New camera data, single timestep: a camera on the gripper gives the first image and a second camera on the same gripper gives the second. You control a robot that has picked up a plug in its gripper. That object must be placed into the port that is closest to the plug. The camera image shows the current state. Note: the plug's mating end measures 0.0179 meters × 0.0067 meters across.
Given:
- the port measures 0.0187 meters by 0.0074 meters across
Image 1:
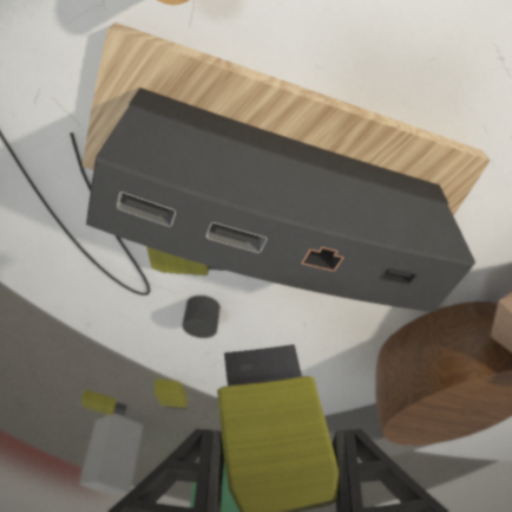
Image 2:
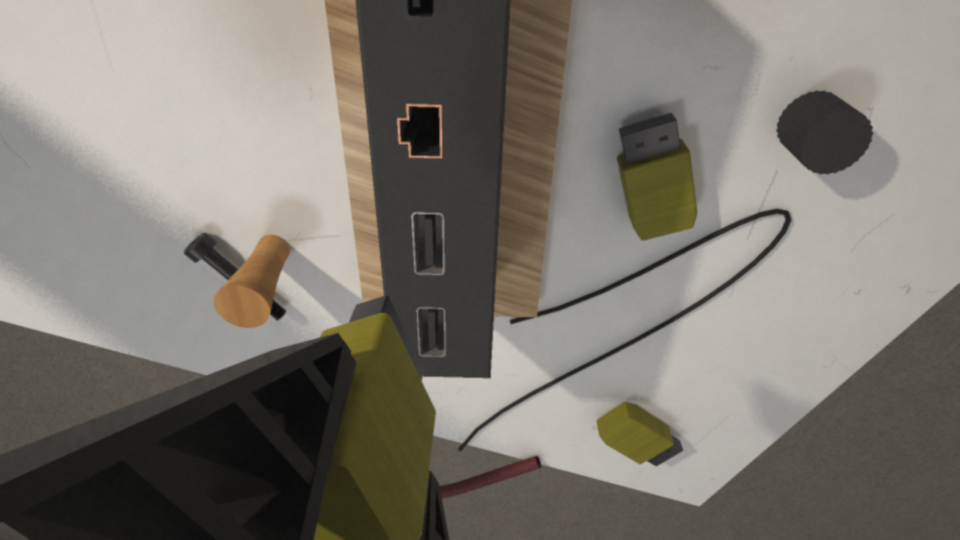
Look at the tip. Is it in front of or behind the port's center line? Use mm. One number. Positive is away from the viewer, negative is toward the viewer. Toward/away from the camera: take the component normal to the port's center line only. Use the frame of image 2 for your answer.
-7.8
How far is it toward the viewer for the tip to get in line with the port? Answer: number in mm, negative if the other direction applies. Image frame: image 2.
-7.8
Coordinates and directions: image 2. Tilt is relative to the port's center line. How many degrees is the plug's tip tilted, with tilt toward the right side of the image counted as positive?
2°
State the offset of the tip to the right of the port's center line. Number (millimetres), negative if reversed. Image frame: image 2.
-4.6
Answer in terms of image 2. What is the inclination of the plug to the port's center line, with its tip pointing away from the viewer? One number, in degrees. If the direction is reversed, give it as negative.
10
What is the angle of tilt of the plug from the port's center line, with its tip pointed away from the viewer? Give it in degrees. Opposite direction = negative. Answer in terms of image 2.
10
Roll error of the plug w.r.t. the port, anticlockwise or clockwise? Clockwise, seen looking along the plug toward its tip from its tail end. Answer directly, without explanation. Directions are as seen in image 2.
Anticlockwise
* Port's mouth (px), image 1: [236, 238]
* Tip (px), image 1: [259, 354]
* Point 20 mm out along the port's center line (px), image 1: [231, 283]
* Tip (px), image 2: [390, 338]
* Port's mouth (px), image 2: [428, 244]
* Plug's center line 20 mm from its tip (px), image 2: [371, 408]
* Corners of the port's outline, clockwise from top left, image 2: [412, 213], [442, 214], [443, 273], [415, 273]
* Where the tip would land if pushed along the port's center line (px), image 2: [415, 216]
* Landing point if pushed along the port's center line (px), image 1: [263, 238]
